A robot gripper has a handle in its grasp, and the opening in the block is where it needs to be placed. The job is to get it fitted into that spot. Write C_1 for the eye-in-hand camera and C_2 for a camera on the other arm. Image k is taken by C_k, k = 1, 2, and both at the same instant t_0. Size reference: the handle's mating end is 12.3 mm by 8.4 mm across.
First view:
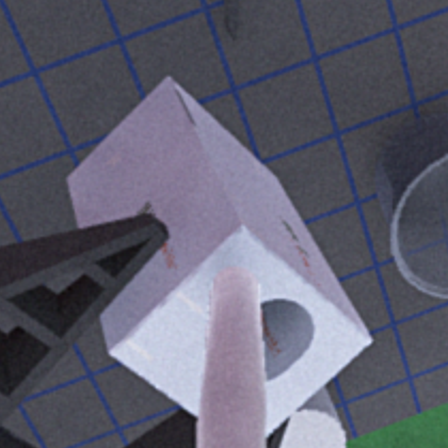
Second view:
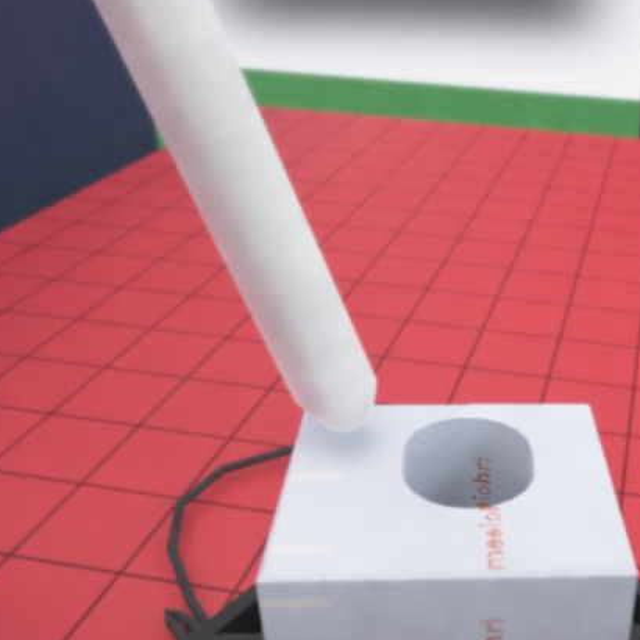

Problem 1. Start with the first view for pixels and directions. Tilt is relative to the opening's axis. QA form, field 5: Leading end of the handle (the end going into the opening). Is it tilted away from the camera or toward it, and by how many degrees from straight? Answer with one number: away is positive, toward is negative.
18°
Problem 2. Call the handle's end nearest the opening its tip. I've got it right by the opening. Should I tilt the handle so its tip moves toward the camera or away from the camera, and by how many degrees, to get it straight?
Tip toward the camera, 18°
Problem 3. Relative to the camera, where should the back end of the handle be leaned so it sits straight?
Away from the camera
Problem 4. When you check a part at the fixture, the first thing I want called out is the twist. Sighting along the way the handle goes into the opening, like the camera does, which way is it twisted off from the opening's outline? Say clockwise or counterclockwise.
counterclockwise
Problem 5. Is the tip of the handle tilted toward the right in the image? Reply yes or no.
yes
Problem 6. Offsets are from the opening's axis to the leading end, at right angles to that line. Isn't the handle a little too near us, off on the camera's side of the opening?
Yes
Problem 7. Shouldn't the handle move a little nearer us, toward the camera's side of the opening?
No
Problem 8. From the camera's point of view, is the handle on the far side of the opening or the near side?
The near side
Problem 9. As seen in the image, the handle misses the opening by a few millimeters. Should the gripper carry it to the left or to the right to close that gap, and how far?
To the right, 2.0 mm
